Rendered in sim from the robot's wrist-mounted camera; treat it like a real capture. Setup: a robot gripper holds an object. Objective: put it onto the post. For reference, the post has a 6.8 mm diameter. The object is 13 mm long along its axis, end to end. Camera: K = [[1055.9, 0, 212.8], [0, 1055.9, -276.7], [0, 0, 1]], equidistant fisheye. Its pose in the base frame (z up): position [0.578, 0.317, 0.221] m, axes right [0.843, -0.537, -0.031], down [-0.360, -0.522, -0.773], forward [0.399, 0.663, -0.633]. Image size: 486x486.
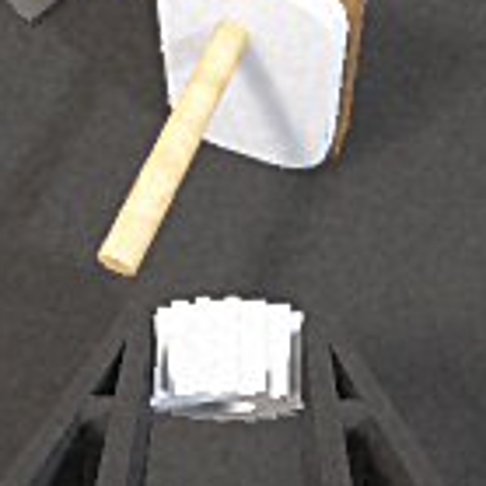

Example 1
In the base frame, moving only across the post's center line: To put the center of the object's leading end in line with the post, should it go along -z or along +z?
-z
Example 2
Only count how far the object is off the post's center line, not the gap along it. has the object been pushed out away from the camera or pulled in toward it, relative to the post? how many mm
pulled in toward the camera, 21 mm
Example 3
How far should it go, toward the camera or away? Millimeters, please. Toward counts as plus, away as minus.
-21 mm
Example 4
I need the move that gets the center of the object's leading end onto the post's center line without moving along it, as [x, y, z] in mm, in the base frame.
[-13.4, 19.0, -17.1]
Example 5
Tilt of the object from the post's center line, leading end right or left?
left
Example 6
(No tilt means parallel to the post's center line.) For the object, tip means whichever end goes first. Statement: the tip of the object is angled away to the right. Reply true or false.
false
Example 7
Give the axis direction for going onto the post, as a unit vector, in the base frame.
[0.82, 0.57, 0.00]
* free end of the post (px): x=116, y=264
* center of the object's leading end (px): x=228, y=320
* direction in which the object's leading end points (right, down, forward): [0.03, -0.65, 0.76]
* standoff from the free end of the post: 7 mm
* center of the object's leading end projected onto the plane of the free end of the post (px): x=246, y=278
